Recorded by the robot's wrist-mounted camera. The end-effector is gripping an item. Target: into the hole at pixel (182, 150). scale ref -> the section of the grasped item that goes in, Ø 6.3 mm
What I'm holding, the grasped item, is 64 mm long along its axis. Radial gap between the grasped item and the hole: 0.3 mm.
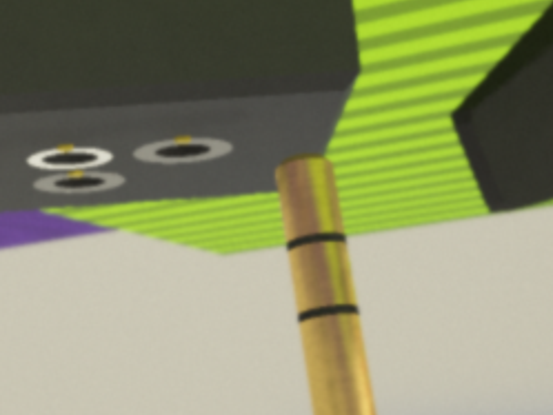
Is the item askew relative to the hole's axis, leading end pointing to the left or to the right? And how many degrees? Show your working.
Leading end at [302, 159]
20 mm back along its center line: [333, 345]
If it were straight, that would be at [322, 347]
The difference has a component of 10.6 px to the right
At about 9.74 px/mm, that's 10.6 / 9.74 = 1.1 mm
Its rear end leans asin(1.1 / 20) = 3° that way, so its leading end points to the left
Answer: Left, 3 degrees
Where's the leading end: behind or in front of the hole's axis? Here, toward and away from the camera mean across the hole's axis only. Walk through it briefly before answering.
Leading end at [302, 159], hole at [182, 150]
Gap along the axis ≈ 5.9 mm
Pushed straight in, it lands at [297, 107]
Its miss has a component of 33.9 px toward the viewer
Scale that way ≈ 2.11 px/mm
Offset = 33.9 / 2.11 = 16.1 mm
Answer: In front
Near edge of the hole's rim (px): [181, 144]
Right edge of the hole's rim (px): [211, 148]
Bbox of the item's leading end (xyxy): [282, 152, 322, 165]
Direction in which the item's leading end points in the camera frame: [-0.12, -0.91, 0.39]
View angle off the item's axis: 74 degrees
